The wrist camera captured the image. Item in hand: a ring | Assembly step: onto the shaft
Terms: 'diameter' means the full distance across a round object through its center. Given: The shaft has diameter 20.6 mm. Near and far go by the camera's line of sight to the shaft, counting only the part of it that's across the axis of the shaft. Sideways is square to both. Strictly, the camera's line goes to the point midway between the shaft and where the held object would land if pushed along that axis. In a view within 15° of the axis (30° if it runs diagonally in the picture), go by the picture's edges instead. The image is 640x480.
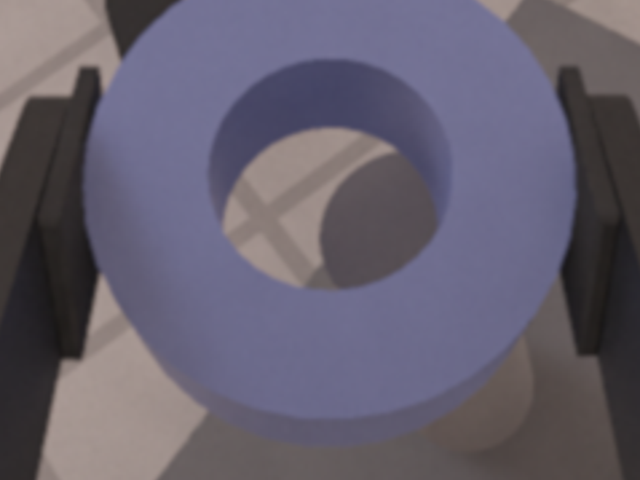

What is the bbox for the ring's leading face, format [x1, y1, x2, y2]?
[115, 34, 543, 447]
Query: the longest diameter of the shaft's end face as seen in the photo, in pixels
180
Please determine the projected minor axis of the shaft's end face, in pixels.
164
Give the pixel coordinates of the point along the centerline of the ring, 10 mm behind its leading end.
(331, 199)
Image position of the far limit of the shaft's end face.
(373, 158)
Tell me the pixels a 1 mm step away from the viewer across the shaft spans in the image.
8.0
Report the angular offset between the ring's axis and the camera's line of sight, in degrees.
17
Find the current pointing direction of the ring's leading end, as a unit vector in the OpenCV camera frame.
[-0.03, 0.35, 0.93]
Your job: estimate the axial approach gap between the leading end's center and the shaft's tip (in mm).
10
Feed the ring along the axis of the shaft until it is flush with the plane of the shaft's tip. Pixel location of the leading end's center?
(348, 262)
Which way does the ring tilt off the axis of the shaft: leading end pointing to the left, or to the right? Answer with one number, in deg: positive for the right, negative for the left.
-8
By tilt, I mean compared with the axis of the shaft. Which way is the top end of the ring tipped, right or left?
It's tipped right.
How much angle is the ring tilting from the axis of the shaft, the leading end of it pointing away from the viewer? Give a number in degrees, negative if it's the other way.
+11
